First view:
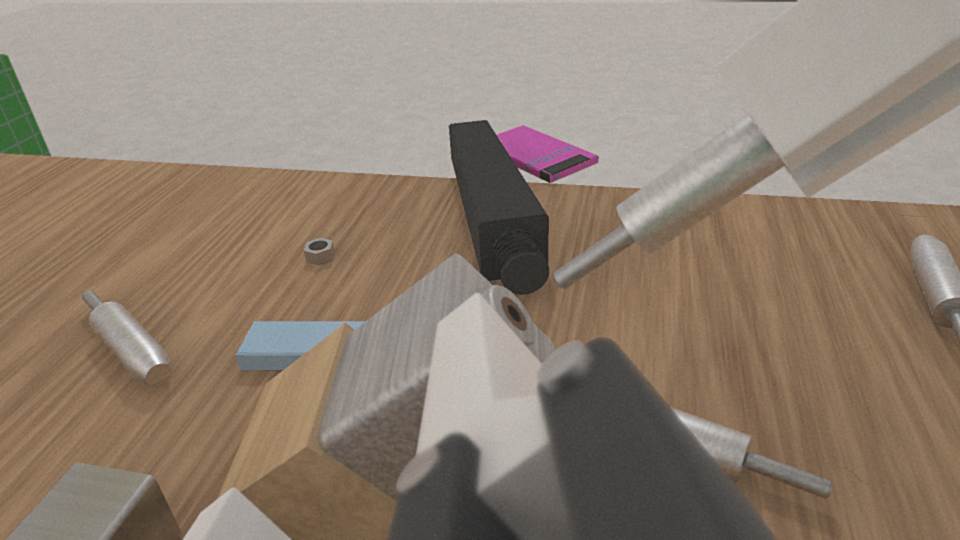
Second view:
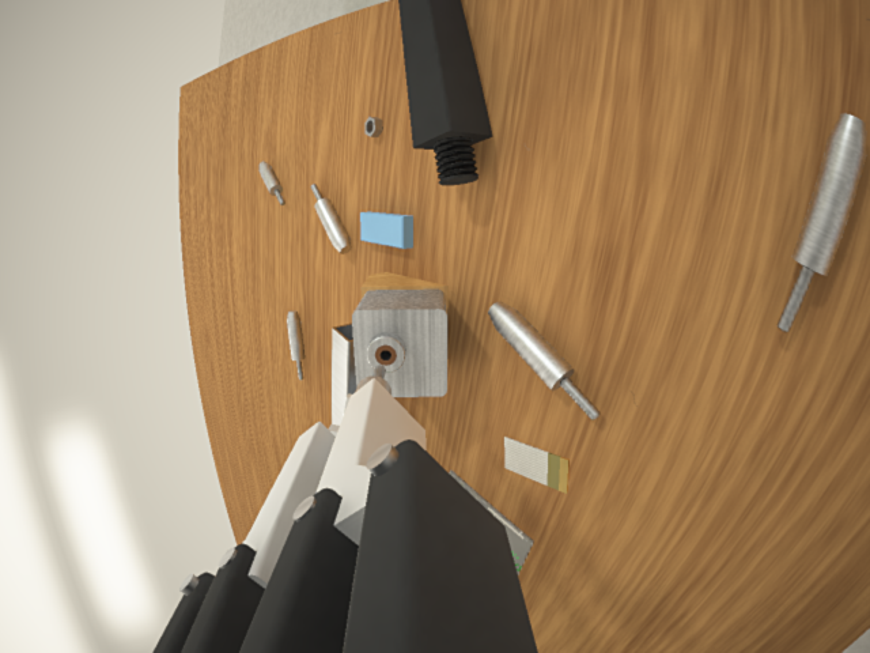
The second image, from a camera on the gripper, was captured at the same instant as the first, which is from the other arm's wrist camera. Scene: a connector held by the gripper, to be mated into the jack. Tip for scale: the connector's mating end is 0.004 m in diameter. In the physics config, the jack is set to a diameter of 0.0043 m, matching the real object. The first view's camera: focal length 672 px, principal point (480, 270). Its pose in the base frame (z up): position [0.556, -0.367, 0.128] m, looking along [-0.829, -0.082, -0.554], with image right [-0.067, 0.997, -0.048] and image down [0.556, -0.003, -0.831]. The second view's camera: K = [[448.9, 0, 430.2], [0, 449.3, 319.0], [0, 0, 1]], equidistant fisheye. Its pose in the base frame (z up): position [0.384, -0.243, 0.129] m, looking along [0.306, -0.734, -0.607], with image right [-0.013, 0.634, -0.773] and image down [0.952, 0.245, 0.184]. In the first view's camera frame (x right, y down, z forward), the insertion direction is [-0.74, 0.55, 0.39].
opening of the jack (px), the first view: (514, 313)
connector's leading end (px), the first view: (557, 282)
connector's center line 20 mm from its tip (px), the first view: (643, 223)
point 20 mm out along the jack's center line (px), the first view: (593, 259)
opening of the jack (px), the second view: (385, 355)
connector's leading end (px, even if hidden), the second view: (380, 369)
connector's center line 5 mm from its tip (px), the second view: (378, 375)
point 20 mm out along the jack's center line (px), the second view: (380, 376)
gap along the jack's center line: 11.9 mm
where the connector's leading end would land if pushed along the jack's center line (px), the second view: (383, 357)
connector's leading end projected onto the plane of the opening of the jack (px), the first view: (511, 313)

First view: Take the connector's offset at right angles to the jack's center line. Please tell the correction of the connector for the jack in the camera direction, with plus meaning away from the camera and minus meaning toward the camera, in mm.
+1.1 mm

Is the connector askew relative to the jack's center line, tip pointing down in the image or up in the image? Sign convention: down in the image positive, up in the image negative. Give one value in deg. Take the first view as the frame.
0.0

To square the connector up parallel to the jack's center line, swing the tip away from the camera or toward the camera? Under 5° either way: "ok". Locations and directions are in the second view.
ok

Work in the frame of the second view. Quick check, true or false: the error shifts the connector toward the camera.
False
